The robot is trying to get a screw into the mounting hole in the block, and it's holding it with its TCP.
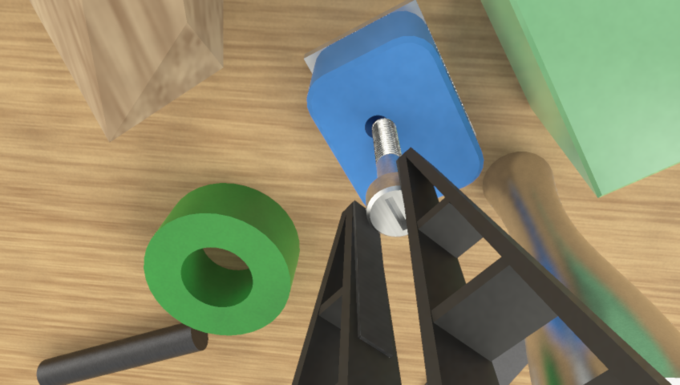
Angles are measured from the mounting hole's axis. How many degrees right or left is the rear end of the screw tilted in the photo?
2° right.
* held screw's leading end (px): (384, 128)
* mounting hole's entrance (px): (377, 127)
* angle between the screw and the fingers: 0 degrees
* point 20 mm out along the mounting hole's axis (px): (379, 167)
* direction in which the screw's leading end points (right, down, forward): [0.00, -0.53, 0.85]
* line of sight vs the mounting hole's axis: 25 degrees
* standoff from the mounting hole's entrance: 0.3 mm
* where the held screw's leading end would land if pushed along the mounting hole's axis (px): (383, 128)
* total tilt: 2 degrees
